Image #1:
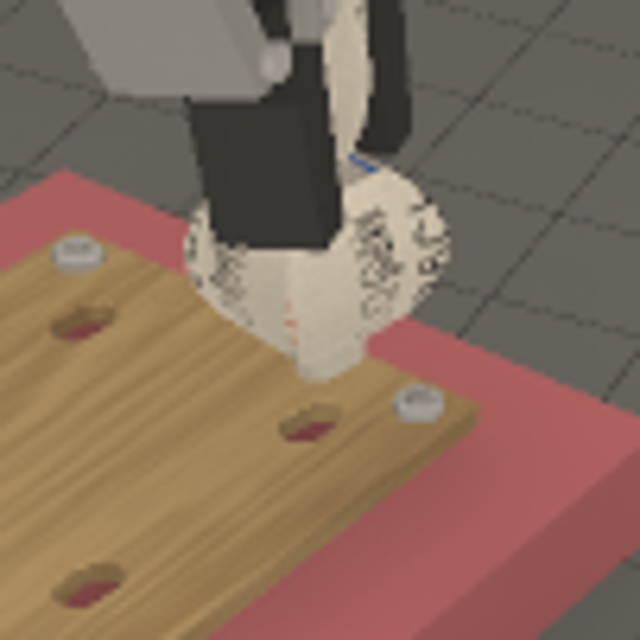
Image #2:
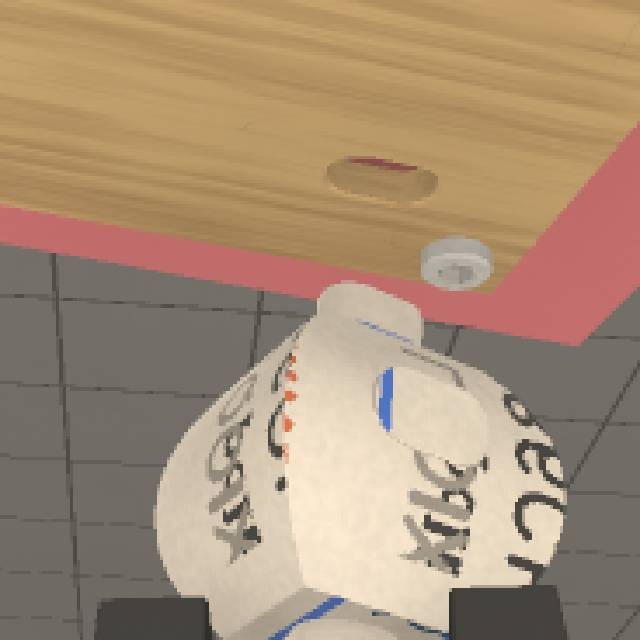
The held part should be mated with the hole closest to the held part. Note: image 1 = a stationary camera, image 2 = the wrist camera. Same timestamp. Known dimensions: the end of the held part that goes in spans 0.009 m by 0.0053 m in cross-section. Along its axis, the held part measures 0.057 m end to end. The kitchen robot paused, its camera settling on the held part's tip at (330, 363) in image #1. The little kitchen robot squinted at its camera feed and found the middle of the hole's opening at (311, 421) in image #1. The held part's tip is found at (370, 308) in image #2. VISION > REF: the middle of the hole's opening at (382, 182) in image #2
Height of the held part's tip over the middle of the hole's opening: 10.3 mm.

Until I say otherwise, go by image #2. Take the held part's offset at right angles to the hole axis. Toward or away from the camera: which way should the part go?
Toward the camera
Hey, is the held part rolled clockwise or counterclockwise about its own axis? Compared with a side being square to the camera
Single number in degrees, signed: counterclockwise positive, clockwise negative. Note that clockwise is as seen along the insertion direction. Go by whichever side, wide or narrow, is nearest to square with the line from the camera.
-30
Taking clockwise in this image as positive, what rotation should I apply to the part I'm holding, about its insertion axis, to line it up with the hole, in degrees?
-13°
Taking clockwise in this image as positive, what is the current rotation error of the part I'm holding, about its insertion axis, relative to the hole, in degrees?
+13°
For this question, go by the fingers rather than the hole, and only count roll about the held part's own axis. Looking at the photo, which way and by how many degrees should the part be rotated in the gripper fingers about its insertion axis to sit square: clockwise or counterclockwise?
counterclockwise, 32°
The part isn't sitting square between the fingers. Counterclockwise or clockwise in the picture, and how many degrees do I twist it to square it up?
Counterclockwise, 32°
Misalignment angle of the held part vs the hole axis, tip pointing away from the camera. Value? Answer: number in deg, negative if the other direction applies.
6
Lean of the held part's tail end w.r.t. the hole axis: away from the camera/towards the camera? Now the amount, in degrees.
6° towards
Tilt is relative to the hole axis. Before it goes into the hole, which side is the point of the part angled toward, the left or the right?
It's angled toward the right.
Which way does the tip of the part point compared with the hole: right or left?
Right
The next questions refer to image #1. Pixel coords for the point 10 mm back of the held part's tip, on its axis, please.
(323, 299)
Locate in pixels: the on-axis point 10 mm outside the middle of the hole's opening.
(313, 357)
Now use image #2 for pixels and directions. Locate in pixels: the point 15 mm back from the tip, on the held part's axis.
(359, 470)
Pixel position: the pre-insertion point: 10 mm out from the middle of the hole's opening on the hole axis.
(381, 289)
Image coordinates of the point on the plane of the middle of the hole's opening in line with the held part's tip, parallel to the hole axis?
(371, 198)
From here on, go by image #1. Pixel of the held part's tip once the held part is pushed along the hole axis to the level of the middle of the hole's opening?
(328, 429)
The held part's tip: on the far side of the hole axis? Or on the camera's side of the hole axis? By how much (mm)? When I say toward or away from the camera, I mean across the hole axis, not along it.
1.6 mm to the camera's side
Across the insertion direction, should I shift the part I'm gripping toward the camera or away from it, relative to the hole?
I should shift it away from the camera.
